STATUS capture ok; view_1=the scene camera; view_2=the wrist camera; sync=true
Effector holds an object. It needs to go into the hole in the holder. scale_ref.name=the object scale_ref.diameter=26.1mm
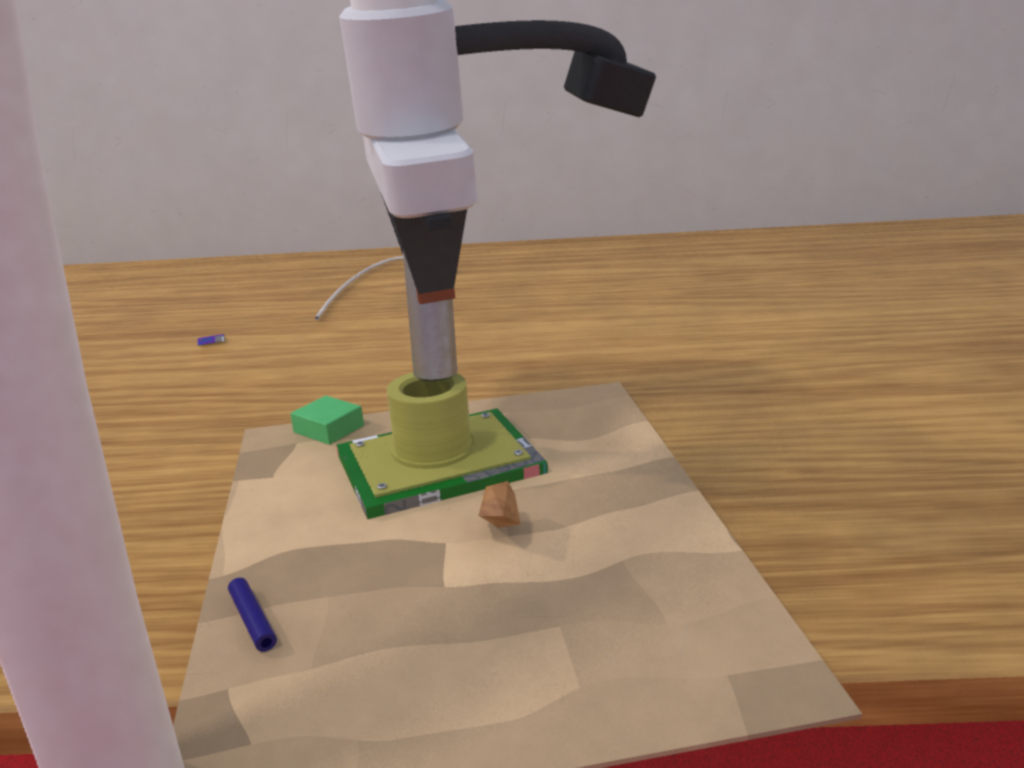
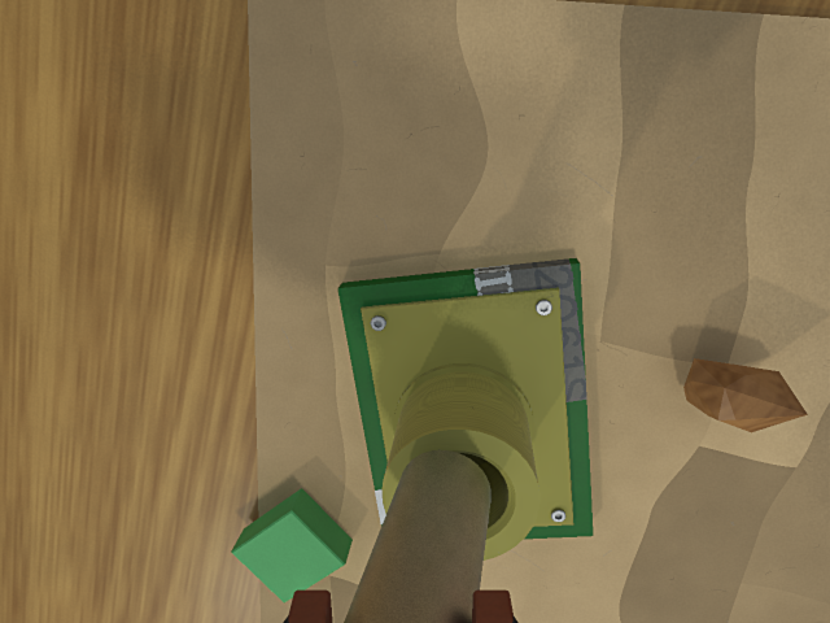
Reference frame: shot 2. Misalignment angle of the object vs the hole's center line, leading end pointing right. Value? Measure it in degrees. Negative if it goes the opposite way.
5.5

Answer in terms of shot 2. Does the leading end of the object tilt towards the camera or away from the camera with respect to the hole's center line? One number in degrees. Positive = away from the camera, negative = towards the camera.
1.9

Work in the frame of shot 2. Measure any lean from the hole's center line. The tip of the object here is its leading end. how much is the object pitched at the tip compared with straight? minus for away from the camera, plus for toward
-1.9°

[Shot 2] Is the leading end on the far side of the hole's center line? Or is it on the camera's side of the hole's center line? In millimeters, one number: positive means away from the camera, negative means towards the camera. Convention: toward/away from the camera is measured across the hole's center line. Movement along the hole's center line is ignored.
-6
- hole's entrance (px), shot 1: (426, 385)
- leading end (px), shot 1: (435, 375)
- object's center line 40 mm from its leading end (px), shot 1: (430, 309)
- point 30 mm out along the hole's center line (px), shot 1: (421, 337)
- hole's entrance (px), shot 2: (459, 498)
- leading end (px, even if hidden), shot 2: (445, 487)
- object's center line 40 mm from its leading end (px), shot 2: (419, 589)
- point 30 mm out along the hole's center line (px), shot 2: (456, 574)
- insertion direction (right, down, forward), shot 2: [0.09, -0.33, 0.94]
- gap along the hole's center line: 4 mm
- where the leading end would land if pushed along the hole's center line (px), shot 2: (446, 479)
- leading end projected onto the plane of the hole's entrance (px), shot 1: (436, 381)

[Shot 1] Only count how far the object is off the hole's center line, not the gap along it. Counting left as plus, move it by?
6 mm
